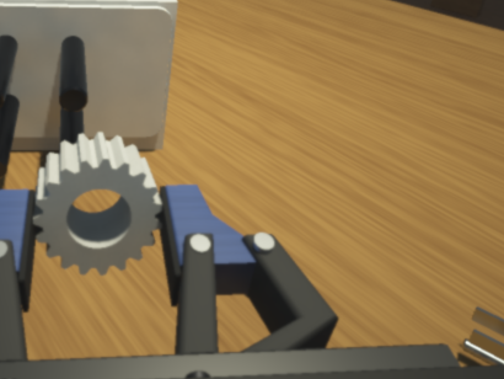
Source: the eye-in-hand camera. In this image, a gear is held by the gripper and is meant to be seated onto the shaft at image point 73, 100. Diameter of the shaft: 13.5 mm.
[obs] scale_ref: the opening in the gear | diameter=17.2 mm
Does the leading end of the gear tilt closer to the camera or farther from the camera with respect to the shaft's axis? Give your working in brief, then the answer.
Leading end at (94, 186)
10 mm back along its center line: (97, 204)
If it were straight, that would be at (96, 210)
The difference has a component of 4.8 px closer to the camera
At about 2.87 px/mm, that's 4.8 / 2.87 = 1.7 mm
Its tail end leans asin(1.7 / 10) = 10° that way, so its leading end points farther from the camera
Answer: Farther
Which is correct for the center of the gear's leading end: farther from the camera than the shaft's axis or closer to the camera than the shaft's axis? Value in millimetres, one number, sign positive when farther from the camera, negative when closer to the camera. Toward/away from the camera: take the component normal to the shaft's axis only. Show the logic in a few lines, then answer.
Leading end at (94, 186), shaft at (73, 100)
Gap along the axis ≈ 79.8 mm
Pushed straight on, it lands at (86, 69)
Its miss has a component of 30.9 px closer to the camera
Scale that way ≈ 1.97 px/mm
Offset = 30.9 / 1.97 = 15.7 mm
Answer: -15.7
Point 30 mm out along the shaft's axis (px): (73, 137)
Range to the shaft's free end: 22.4 cm
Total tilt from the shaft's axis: 10°
